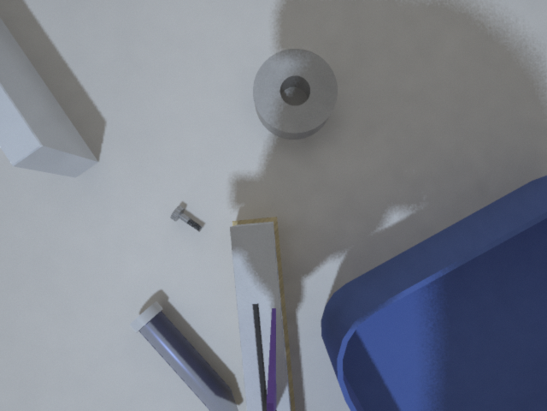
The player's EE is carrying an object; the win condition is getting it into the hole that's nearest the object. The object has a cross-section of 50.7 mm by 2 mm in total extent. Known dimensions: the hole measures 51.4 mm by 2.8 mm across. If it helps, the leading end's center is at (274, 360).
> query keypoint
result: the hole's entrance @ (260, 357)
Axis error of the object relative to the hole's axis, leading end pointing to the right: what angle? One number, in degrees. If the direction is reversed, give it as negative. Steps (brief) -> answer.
Leading end at (274, 360)
30 mm back along its center line: (272, 401)
If it were straight, that would be at (273, 393)
The difference has a component of 0.0 px to the right
At about 2.61 px/mm, that's 0.0 / 2.61 = 0.0 mm
Its rear end leans asin(0.0 / 30) = 0° that way
Answer: 0
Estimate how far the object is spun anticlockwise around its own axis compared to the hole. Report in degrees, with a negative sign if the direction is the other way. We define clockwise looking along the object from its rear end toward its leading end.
-5
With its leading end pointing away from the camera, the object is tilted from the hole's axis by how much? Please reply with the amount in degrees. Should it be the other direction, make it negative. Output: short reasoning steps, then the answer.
Leading end at (274, 360)
30 mm back along its center line: (272, 401)
If it were straight, that would be at (273, 393)
The difference has a component of 9.0 px further from the camera
At about 2.64 px/mm, that's 9.0 / 2.64 = 3.4 mm
Its rear end leans asin(3.4 / 30) = 7° that way, so its leading end points nearer to the camera
Answer: -7
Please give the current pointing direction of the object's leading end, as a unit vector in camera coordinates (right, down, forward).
[0.02, -0.10, 1.00]
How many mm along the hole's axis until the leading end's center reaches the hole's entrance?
4.6 mm
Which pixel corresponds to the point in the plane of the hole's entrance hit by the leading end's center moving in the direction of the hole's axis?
(274, 356)
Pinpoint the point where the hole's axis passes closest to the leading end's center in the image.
(260, 361)
